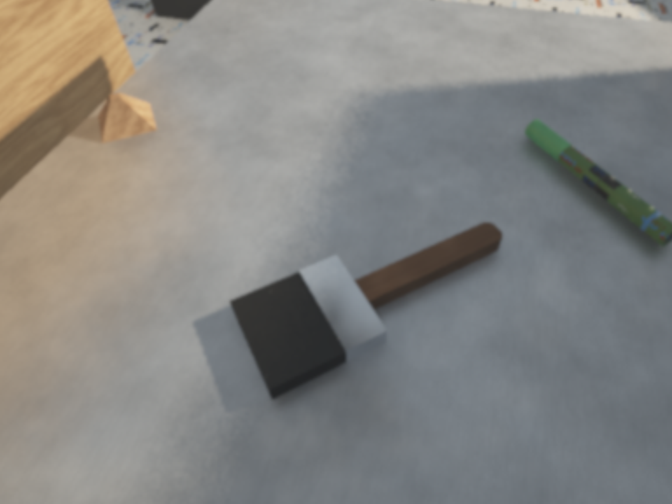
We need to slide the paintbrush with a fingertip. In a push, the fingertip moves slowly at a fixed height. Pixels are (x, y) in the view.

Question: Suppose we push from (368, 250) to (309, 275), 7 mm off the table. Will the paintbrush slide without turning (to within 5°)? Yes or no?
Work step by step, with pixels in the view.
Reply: In the view, it goes mostly left.
The center of mass is at (352, 300).
The push's line passes above the center of mass.
Pushing left, above the center of mass, turns it counterclockwise.
Answer: No
